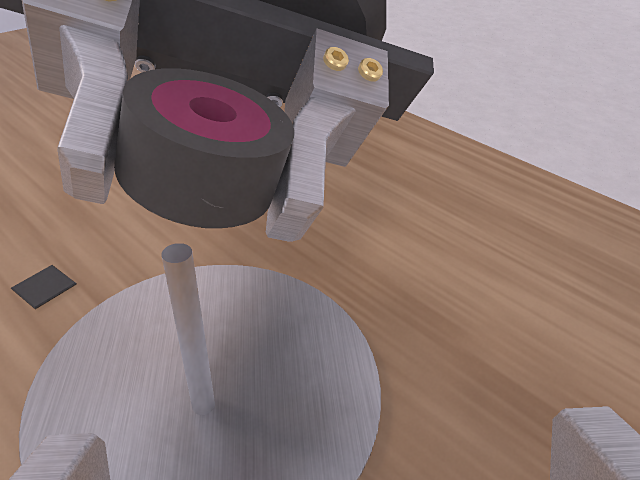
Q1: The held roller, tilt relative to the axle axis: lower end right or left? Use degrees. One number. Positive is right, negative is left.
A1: -16.3
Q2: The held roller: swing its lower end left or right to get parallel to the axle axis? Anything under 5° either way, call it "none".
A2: right
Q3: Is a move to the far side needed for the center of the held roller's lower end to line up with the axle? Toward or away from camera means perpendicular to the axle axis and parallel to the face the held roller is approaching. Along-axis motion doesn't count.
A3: no
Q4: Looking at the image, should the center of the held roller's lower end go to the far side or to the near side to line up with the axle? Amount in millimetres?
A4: 1.9 mm to the near side
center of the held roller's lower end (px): [196, 180]
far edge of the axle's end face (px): [175, 243]
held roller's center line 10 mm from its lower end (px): [206, 138]
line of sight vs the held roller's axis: 56.2°
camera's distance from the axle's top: 11.8 cm
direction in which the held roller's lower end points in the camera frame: [-0.33, 0.74, 0.58]
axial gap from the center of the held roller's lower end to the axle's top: 16.7 mm
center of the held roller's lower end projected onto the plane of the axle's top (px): [204, 243]
